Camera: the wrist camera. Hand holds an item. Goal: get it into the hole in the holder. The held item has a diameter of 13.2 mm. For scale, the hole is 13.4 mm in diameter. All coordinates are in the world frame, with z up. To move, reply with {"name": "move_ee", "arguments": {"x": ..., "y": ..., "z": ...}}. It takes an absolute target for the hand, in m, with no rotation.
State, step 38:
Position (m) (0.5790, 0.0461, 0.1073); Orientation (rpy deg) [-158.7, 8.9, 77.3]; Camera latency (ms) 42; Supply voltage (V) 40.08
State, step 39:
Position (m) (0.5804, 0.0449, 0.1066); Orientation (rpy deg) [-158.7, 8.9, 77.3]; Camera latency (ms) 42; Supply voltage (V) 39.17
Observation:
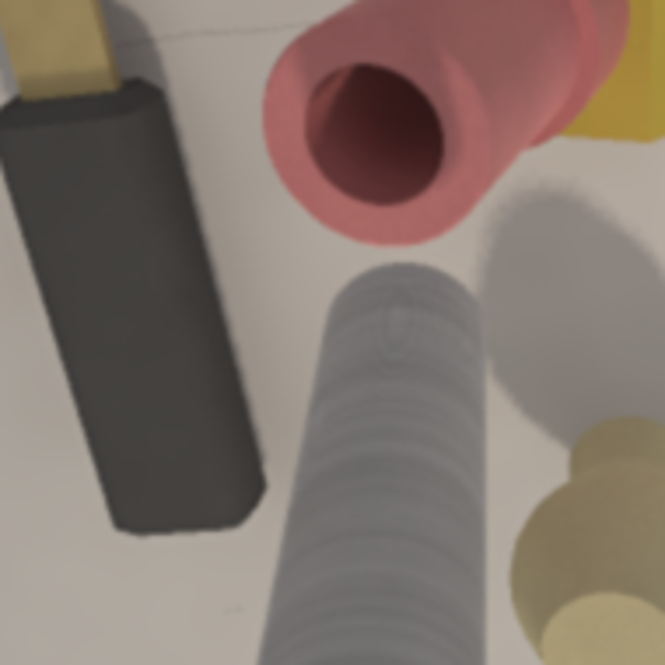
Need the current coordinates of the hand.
(0.5804, 0.0449, 0.1066)
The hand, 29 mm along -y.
{"name": "move_ee", "arguments": {"x": 0.5804, "y": 0.0159, "z": 0.1066}}
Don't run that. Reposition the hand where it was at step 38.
{"name": "move_ee", "arguments": {"x": 0.5790, "y": 0.0461, "z": 0.1073}}
